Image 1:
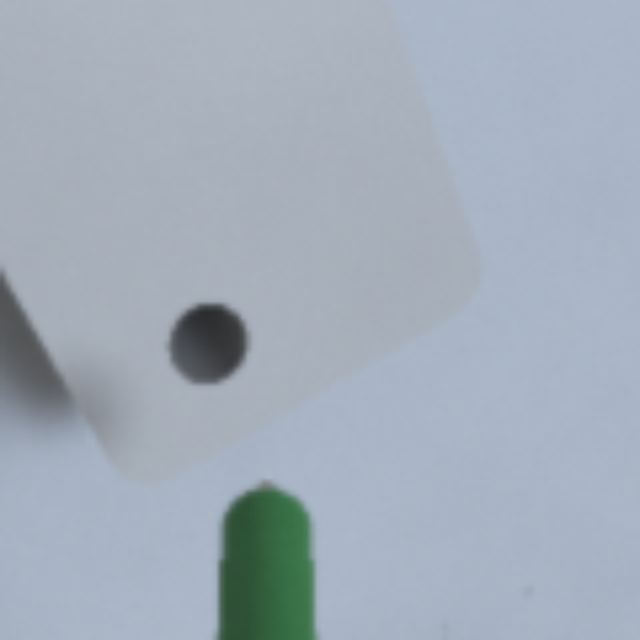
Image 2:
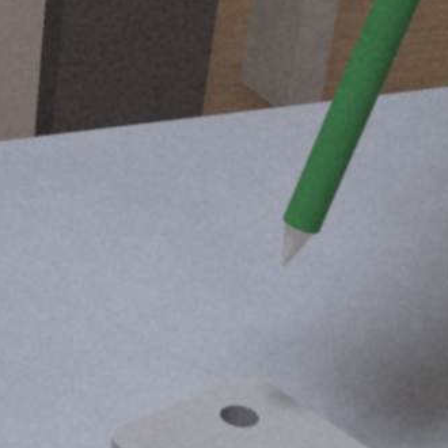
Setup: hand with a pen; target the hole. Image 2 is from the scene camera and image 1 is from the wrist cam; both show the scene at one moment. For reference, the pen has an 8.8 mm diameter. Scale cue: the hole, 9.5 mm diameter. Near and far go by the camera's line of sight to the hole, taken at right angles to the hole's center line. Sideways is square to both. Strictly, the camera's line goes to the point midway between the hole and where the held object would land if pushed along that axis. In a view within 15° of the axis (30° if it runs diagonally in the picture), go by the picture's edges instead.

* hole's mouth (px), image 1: (208, 344)
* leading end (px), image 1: (266, 481)
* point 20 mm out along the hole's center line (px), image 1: (247, 412)
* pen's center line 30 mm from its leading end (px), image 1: (266, 632)
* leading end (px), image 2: (283, 265)
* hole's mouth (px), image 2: (239, 416)
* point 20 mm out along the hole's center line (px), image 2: (251, 345)
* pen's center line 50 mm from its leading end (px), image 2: (370, 62)
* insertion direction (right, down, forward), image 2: [-0.06, 0.84, 0.54]
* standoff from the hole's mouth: 43 mm
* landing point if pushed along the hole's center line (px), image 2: (255, 421)
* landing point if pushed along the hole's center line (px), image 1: (180, 325)
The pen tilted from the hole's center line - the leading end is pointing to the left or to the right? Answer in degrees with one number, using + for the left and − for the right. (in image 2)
12
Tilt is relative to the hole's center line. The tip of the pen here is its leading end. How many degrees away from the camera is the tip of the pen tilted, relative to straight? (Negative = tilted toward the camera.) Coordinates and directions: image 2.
-6°
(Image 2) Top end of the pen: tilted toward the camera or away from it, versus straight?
Away
